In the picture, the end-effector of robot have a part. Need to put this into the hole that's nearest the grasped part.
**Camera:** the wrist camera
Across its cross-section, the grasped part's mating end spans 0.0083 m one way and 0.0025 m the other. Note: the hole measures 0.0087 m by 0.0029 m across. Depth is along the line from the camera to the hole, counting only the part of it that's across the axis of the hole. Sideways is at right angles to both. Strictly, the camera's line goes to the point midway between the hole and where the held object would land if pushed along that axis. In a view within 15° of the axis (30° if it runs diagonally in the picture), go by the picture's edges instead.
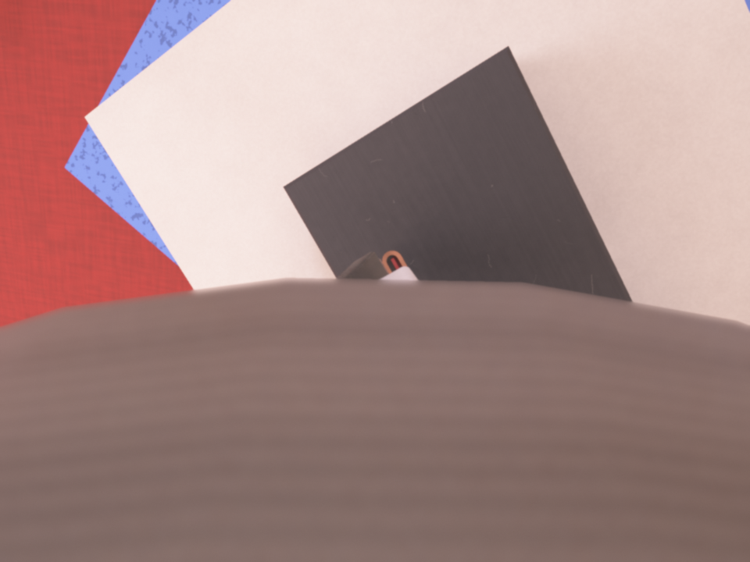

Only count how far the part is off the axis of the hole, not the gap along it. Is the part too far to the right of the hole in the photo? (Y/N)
N
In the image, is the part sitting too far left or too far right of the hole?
Left
